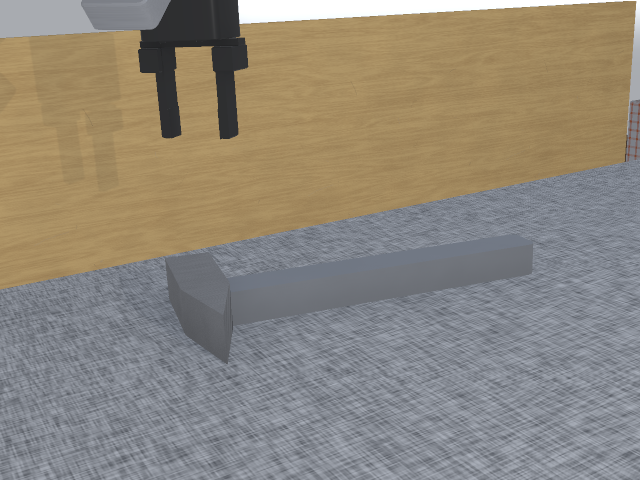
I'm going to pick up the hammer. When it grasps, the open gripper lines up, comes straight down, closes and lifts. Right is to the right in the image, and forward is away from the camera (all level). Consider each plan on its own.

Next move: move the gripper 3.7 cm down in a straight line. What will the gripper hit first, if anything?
Nothing

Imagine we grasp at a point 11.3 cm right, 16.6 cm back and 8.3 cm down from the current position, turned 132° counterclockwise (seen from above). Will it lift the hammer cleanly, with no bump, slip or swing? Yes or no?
No

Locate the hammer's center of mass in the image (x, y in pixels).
(223, 295)

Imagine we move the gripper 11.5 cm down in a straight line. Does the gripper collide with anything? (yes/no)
yes

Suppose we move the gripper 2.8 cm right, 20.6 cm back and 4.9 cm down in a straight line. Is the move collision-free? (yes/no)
yes

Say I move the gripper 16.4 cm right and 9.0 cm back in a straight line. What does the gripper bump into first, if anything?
Nothing
